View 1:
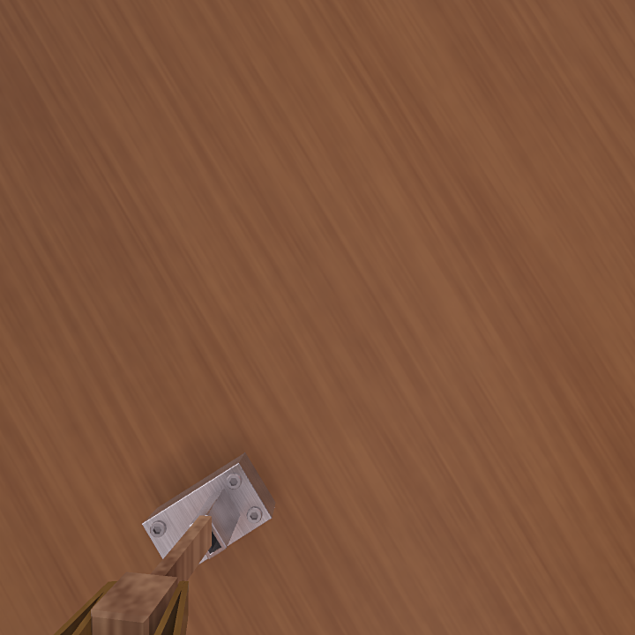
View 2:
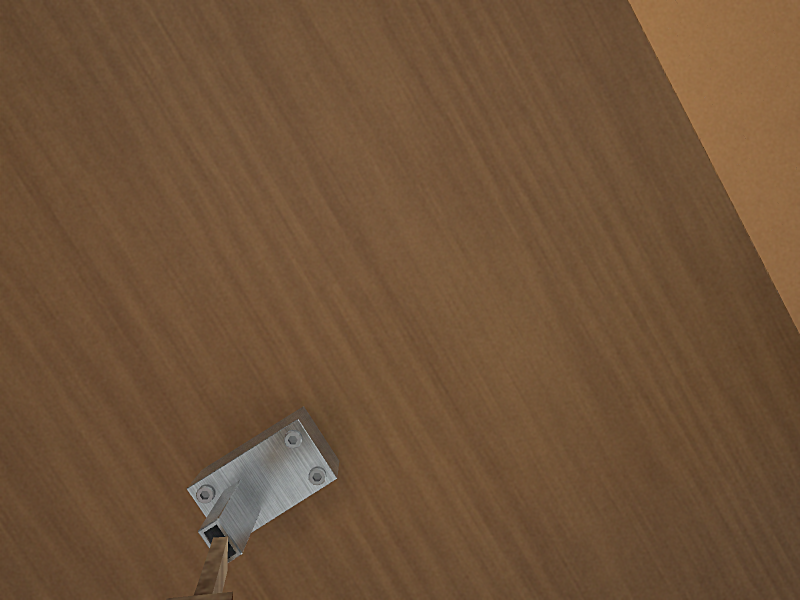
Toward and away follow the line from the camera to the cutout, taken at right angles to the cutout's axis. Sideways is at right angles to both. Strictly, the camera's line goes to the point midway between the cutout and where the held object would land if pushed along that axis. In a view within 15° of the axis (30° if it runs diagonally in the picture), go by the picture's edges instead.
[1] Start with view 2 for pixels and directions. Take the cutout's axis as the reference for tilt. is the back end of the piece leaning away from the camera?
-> no

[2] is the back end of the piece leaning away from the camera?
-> no

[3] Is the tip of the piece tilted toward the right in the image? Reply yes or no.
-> no

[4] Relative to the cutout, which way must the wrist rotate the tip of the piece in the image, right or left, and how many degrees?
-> Right, 5 degrees

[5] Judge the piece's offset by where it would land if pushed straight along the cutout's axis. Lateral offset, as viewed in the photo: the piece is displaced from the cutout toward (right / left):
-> Right

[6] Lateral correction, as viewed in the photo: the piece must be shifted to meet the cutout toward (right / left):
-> Left

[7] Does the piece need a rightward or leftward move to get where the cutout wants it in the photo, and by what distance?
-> Leftward, 1.8 mm

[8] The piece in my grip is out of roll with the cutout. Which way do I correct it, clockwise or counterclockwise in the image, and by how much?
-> Counterclockwise, by 33°.

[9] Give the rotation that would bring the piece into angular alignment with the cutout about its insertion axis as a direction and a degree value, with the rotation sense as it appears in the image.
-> anticlockwise 33 deg

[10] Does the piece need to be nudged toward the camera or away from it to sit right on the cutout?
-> Toward it

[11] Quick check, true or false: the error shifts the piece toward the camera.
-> False
